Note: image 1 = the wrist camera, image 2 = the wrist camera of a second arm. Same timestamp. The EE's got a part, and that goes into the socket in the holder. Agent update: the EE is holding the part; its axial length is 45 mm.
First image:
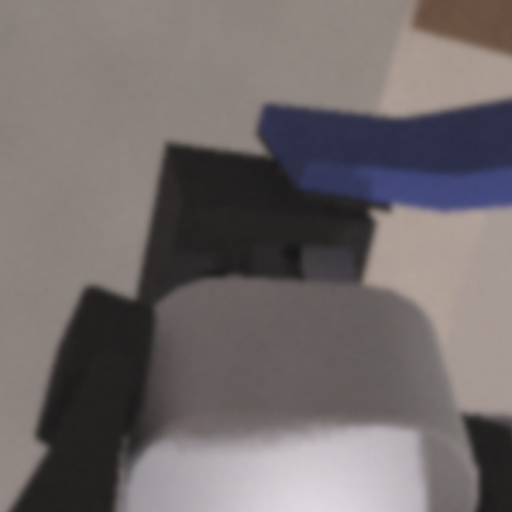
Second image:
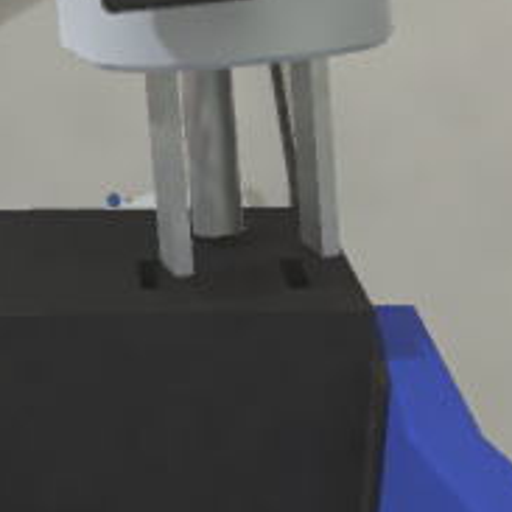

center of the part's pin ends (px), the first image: (281,289)
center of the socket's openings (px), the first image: (259,292)
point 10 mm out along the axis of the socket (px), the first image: (273,329)
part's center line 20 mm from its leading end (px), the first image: (288,377)
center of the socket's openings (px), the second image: (215,252)
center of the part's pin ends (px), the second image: (234,248)
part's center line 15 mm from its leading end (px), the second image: (221,81)
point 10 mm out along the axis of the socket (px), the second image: (218,147)
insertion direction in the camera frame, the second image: [-0.02, 0.95, 0.32]
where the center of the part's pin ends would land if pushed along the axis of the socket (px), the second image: (234,262)
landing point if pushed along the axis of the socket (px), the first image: (279,285)

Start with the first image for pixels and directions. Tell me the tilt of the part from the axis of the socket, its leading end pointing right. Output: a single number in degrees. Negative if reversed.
9

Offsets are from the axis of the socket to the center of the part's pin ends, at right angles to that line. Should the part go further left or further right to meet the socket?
left

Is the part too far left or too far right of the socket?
right

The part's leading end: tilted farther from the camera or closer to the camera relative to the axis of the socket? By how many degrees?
1° closer

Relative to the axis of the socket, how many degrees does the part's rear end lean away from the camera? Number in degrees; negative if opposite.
1

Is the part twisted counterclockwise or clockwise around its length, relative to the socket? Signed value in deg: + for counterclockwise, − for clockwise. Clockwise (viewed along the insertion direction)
7

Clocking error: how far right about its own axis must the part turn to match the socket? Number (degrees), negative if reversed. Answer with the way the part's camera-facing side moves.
7
